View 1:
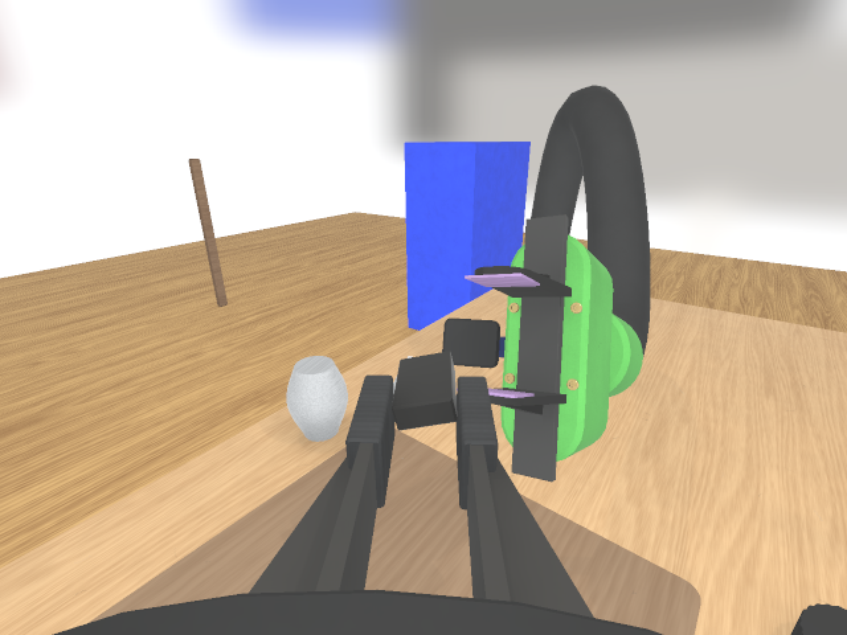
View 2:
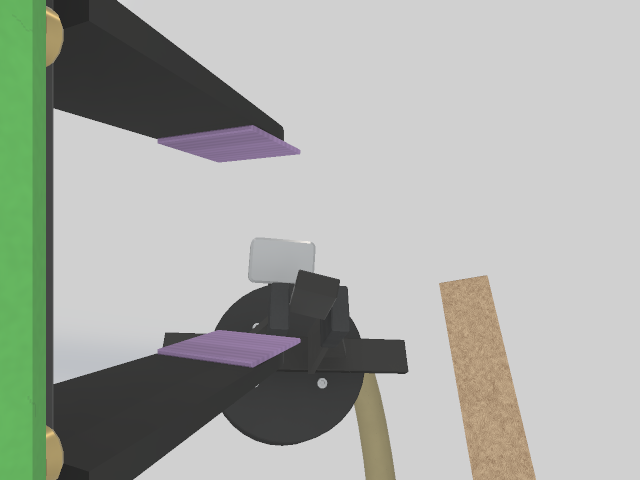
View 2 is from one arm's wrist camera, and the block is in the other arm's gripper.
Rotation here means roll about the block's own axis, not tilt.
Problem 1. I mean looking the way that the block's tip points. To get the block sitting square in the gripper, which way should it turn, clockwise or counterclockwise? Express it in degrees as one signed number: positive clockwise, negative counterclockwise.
12
